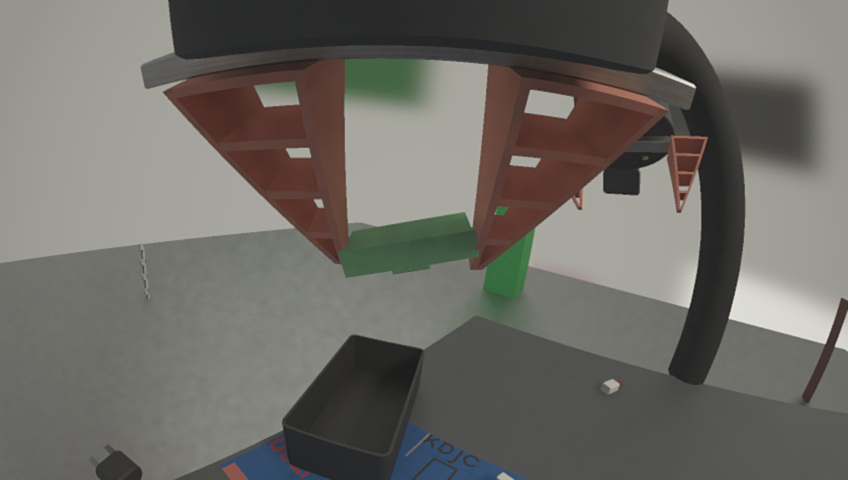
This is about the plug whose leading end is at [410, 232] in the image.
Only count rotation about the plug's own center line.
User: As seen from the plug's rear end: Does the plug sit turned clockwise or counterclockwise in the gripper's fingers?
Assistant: counterclockwise
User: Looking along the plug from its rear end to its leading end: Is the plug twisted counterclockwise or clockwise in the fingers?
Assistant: counterclockwise
